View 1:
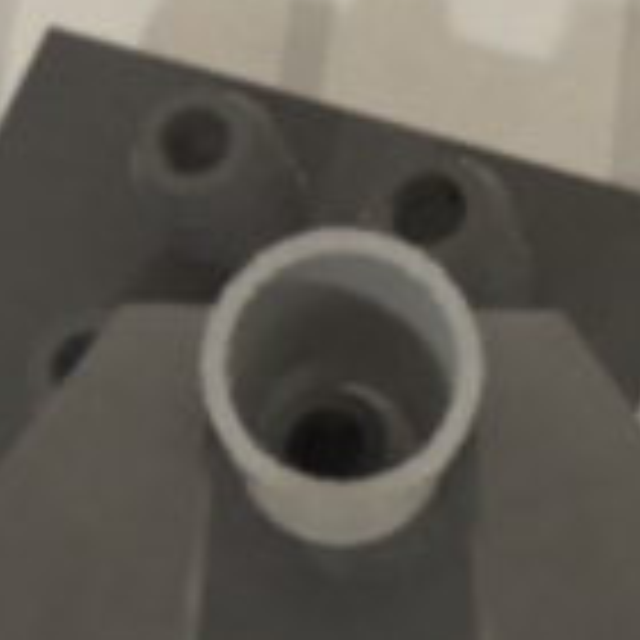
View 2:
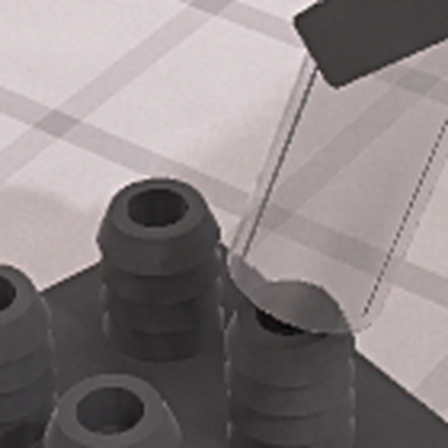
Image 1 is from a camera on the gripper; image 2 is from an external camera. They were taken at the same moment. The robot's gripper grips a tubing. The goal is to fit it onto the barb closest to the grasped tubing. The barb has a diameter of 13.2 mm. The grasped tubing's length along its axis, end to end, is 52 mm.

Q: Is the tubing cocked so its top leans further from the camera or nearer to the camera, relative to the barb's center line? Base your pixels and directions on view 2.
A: Further
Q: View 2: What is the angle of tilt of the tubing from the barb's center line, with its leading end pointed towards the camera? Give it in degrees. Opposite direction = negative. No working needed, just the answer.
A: 4
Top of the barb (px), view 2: (288, 313)
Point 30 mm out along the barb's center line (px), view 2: (282, 66)
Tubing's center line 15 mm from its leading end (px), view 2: (353, 161)
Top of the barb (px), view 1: (324, 445)
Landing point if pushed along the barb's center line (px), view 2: (304, 304)
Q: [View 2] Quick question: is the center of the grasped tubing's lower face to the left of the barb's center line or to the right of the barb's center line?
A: Right
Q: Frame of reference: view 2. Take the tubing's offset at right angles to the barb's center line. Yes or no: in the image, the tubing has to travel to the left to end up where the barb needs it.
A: Yes
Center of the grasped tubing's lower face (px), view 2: (304, 282)
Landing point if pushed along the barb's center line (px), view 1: (348, 453)
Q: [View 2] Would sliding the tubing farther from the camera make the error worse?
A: Yes
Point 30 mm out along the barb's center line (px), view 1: (224, 302)
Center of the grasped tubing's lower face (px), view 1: (340, 441)
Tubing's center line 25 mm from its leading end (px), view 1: (341, 411)
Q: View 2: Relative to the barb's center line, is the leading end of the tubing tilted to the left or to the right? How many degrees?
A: 19 deg left
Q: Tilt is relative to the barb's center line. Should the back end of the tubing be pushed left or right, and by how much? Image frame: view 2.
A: Left, 19°
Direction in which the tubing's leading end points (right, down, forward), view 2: [-0.28, 0.83, 0.48]
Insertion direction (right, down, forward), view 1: [0.22, 0.39, 0.89]
